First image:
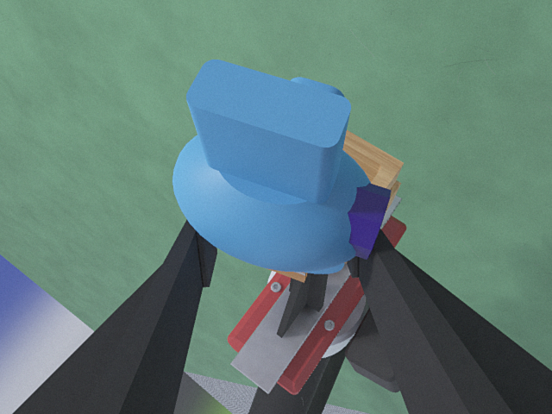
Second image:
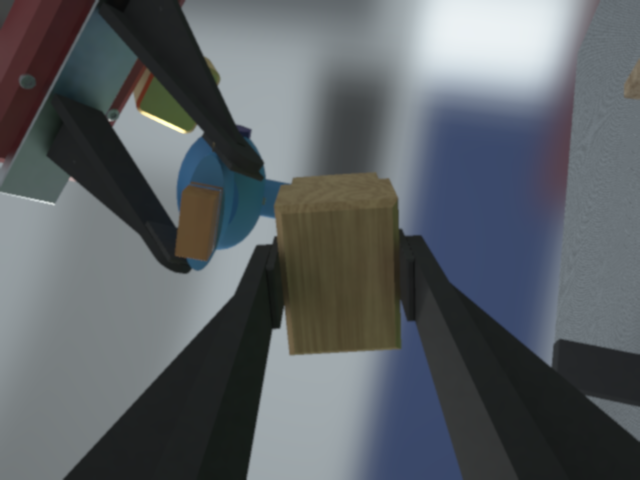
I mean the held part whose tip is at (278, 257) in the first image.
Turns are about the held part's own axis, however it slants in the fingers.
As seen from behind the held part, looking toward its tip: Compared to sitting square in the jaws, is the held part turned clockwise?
yes
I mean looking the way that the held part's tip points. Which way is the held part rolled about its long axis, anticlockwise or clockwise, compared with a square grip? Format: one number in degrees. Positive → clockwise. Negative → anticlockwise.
24.5
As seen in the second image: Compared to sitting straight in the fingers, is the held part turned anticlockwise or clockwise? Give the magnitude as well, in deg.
24.5° anticlockwise
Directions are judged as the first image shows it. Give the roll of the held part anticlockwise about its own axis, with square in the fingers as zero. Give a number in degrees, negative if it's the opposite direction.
-24.5
